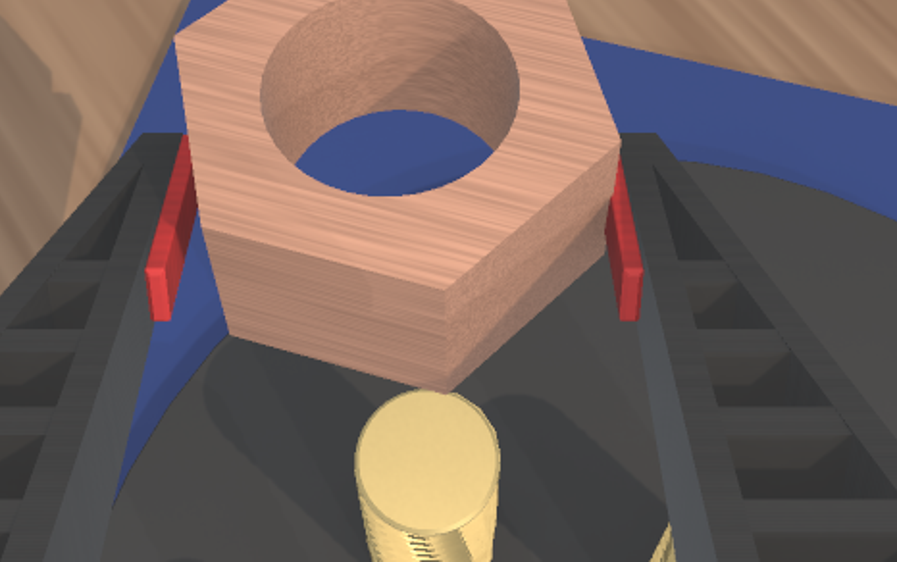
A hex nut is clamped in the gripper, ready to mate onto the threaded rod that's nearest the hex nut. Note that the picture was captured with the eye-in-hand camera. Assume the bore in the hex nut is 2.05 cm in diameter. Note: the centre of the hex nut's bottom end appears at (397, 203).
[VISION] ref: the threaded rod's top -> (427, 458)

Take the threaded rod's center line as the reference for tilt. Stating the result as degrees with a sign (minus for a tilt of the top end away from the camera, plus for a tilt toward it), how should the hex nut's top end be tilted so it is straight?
+6°
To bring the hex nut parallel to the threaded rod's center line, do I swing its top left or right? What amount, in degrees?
0°
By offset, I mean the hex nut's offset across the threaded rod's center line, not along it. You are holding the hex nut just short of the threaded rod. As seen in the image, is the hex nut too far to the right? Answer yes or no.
No
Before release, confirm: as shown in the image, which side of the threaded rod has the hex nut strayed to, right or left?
Left
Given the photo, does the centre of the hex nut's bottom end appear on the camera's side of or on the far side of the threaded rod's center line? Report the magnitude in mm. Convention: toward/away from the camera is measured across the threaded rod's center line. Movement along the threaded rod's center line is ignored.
0 mm
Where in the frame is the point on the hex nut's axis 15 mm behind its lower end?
(390, 101)
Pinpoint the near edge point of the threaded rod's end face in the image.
(431, 529)
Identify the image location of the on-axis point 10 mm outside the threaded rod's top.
(426, 435)
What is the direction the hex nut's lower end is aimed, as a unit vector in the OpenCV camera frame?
[0.01, 0.65, 0.76]
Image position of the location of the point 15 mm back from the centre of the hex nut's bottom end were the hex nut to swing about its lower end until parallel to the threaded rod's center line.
(392, 119)
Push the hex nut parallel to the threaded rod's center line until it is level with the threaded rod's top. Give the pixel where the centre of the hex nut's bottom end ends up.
(413, 457)
